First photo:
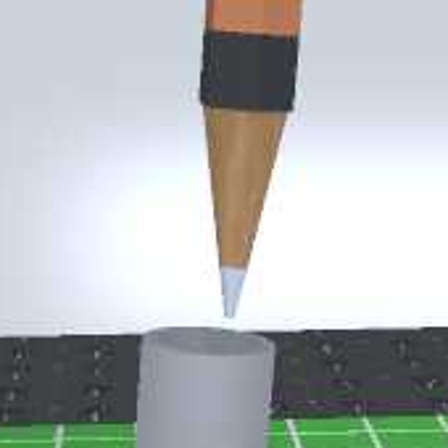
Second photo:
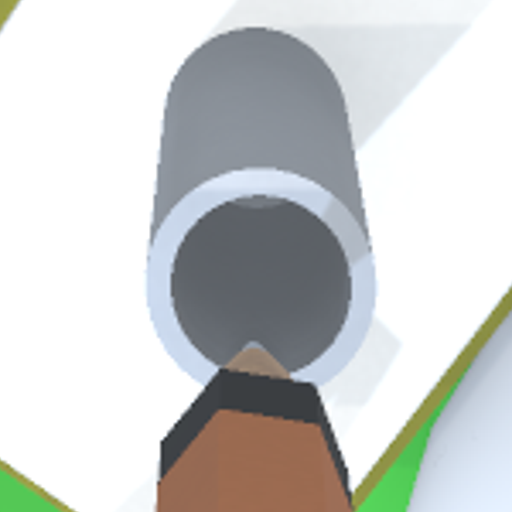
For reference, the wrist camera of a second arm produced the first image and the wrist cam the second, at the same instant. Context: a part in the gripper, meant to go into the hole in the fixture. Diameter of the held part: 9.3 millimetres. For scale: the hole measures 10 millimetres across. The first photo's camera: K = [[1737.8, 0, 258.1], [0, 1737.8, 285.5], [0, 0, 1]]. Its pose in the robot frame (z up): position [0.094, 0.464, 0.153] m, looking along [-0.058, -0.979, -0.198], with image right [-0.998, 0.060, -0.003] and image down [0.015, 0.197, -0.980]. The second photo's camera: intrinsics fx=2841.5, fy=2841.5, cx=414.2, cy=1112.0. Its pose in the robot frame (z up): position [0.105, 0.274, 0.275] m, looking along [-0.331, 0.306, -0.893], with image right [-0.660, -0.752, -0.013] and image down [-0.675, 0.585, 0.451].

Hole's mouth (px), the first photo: (209, 340)
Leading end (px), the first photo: (229, 317)
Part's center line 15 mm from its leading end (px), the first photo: (241, 159)
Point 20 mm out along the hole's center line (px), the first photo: (224, 132)
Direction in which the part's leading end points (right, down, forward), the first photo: [-0.08, 0.98, 0.18]
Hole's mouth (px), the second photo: (261, 288)
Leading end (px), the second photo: (252, 349)
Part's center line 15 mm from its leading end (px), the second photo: (254, 428)
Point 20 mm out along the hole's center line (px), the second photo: (264, 387)
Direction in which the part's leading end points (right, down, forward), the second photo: [-0.05, -0.50, 0.87]
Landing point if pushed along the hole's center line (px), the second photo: (252, 336)
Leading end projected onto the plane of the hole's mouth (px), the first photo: (227, 346)

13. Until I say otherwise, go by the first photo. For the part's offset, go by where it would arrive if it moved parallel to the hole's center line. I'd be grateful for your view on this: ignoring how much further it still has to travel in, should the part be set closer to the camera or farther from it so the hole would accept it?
farther

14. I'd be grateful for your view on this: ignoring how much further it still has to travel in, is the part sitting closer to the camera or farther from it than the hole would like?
closer

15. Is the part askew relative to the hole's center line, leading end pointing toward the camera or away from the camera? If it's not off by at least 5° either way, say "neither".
neither

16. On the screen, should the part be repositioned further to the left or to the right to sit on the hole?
It should be repositioned further to the left.

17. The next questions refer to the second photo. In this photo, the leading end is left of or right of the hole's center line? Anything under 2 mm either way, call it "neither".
neither
